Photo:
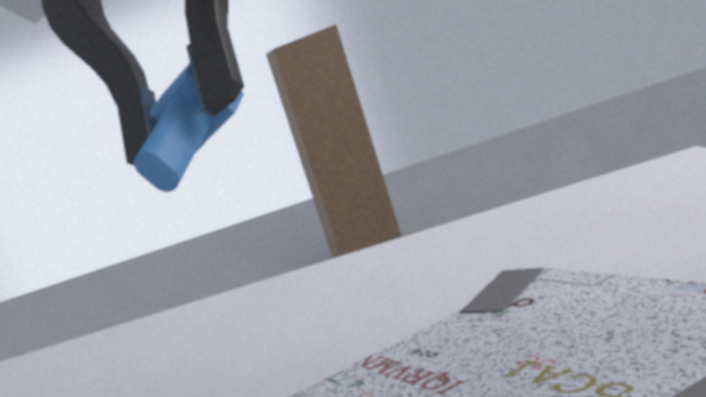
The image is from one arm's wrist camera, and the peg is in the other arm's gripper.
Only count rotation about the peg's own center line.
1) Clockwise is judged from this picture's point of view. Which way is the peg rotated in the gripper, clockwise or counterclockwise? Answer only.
Counterclockwise
